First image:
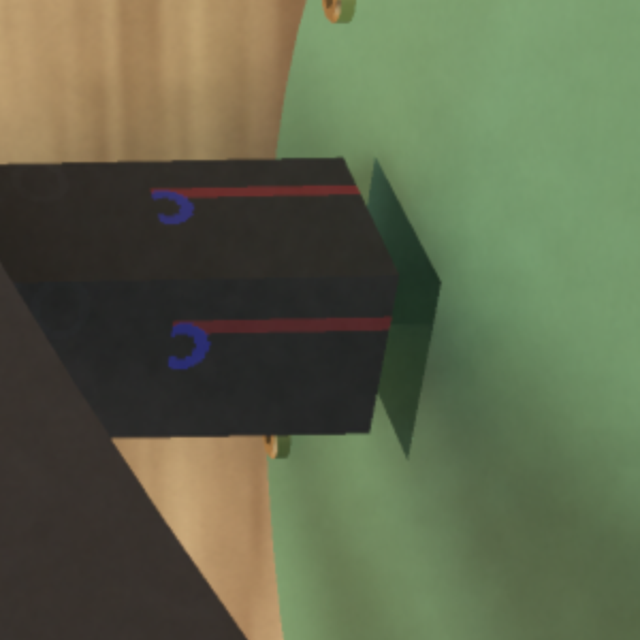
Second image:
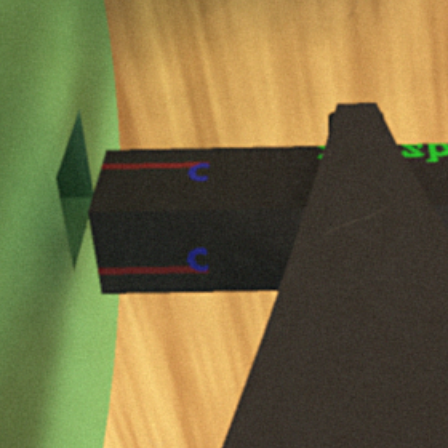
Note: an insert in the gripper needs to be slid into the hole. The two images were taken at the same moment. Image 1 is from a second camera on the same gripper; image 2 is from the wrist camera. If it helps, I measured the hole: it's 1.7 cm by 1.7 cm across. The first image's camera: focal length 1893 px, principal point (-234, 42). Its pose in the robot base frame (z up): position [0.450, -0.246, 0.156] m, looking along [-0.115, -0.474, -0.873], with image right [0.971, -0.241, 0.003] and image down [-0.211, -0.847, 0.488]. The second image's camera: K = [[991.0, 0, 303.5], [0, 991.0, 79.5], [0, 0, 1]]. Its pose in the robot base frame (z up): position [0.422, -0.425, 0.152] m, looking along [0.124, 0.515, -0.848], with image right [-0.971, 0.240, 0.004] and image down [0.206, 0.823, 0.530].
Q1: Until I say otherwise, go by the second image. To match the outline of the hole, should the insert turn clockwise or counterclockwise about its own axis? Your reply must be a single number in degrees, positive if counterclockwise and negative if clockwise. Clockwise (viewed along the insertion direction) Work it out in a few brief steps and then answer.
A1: Across its tip, its midline runs from (97, 179) to (110, 259)
Matched to the hole, that would run from (97, 180) to (110, 259)
So it's rolled about 1° clockwise
=> 1

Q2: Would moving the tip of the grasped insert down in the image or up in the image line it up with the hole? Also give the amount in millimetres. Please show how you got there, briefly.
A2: Tip at (103, 220), hole at (76, 188)
Gap along the axis ≈ 4.0 mm
Pushed straight in, it lands at (76, 221)
Its miss has a component of 32.9 px down in the image
Scale that way ≈ 6.89 px/mm
Offset = 32.9 / 6.89 = 4.8 mm
=> 4.8 mm up

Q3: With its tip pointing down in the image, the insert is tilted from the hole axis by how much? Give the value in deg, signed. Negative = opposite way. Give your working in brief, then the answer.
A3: Tip at (103, 220)
20 mm back along its center line: (240, 218)
If it were straight, that would be at (240, 218)
The difference has a component of 0.0 px up in the image
At about 6.93 px/mm, that's 0.0 / 6.93 = 0.0 mm
Its rear end leans asin(0.0 / 20) = 0° that way
=> 0
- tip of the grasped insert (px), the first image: (356, 293)
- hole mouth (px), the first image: (391, 305)
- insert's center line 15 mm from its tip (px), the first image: (158, 296)
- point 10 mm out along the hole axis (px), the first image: (263, 307)
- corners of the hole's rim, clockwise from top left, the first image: (375, 155), (441, 282), (407, 461), (347, 324)
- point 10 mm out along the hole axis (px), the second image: (144, 187)
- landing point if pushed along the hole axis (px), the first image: (409, 292)

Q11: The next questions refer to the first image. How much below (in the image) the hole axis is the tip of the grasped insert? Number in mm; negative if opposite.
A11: -1.0

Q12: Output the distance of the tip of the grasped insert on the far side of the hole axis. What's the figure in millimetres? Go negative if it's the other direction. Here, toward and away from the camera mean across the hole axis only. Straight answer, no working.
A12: -4.7
